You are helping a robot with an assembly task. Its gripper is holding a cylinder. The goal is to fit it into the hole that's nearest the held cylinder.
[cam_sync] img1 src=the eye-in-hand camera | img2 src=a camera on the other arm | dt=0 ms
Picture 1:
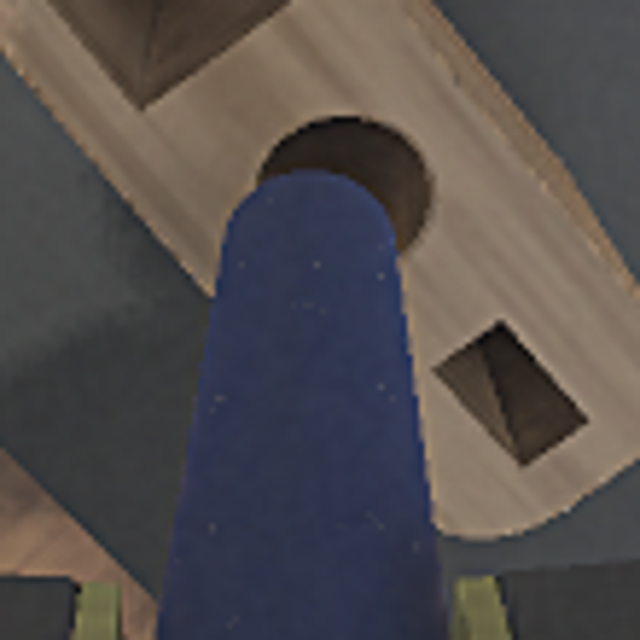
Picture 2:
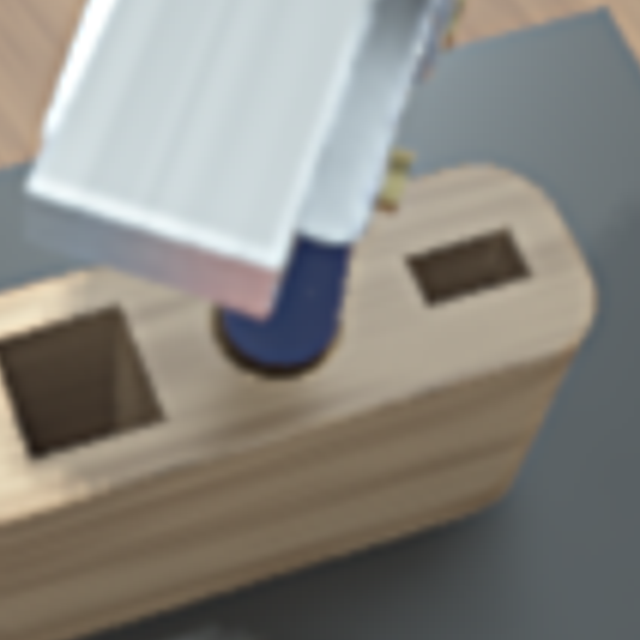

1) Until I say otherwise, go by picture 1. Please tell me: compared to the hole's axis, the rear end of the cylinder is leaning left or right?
left

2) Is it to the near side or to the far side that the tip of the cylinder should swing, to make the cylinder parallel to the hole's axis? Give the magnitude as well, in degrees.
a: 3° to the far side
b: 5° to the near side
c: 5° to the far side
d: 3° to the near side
d
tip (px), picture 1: [309, 250]
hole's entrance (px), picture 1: [342, 201]
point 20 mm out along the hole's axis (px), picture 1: [362, 303]
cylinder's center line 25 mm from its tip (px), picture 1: [307, 391]
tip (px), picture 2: [282, 310]
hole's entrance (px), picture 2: [275, 322]
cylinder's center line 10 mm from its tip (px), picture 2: [286, 266]
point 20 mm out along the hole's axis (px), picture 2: [294, 230]
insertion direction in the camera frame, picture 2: [-0.03, 0.47, 0.88]
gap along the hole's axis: 8.4 mm
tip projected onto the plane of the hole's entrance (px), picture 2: [274, 346]
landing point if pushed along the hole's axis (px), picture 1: [304, 211]

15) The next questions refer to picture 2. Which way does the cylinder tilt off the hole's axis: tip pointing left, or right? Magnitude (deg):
2° right
